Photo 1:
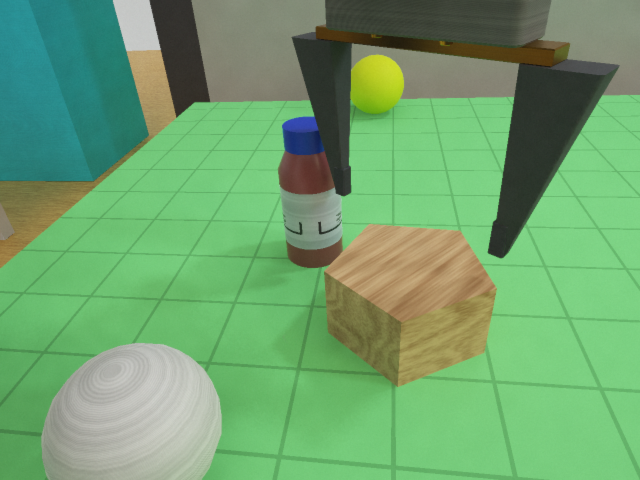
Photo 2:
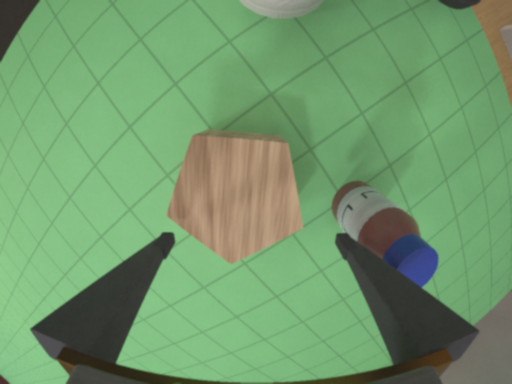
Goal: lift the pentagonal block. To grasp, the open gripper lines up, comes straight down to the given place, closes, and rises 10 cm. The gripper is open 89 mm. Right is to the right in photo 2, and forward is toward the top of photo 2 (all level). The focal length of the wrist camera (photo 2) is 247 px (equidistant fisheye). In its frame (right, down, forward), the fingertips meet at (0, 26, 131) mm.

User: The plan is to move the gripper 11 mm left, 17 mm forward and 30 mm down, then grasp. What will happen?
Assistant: It's held firmly, and lifts cleanly.

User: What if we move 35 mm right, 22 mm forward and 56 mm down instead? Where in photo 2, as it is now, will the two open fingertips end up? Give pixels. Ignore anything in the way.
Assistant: (241, 173) and (359, 174)

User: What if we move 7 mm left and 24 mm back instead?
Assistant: (170, 271) and (318, 273)
